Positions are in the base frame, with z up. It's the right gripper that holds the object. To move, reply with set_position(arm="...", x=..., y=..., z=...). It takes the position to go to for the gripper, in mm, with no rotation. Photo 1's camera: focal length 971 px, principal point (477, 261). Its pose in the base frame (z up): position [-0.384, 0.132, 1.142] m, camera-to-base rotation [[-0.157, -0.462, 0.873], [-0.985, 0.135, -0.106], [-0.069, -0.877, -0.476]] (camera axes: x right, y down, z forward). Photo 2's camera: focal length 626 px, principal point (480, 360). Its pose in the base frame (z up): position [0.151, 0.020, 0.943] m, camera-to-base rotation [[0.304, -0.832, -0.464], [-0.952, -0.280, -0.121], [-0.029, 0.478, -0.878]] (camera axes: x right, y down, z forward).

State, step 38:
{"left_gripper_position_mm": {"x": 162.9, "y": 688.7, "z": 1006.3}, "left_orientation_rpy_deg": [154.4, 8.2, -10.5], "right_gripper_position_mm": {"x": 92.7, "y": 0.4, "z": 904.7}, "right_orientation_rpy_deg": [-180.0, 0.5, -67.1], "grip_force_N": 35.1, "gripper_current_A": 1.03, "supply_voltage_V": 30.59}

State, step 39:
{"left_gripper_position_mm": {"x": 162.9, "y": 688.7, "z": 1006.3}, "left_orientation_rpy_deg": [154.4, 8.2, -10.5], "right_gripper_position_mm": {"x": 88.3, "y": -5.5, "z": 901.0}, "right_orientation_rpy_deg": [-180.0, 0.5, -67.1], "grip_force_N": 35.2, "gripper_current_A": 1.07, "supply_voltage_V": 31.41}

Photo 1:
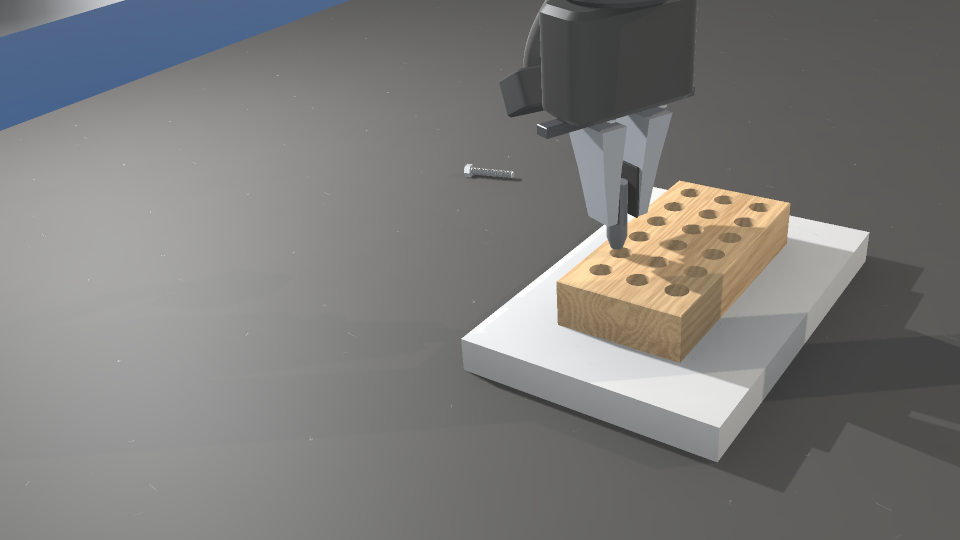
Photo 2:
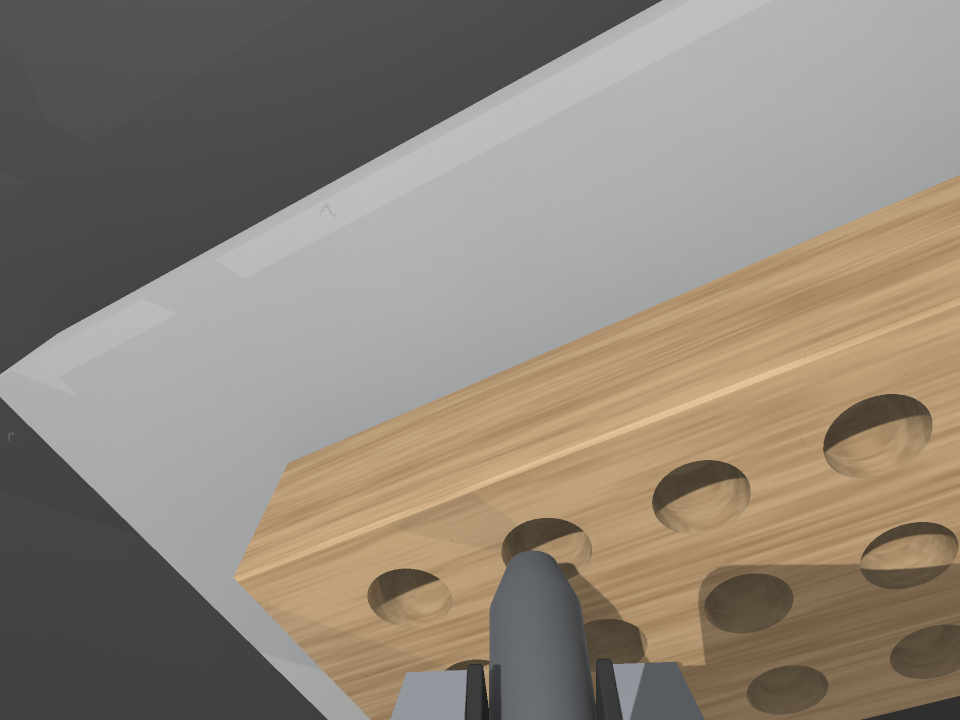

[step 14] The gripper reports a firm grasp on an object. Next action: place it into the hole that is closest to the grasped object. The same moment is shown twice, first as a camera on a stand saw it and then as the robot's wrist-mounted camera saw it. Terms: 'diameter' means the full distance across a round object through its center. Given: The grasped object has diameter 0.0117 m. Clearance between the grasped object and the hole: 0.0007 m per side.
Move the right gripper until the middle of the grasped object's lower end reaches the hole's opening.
set_position(arm="right", x=88.0, y=-7.9, z=896.8)
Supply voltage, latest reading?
31.41 V
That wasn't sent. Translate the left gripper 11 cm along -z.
set_position(arm="left", x=162.9, y=688.7, z=896.3)
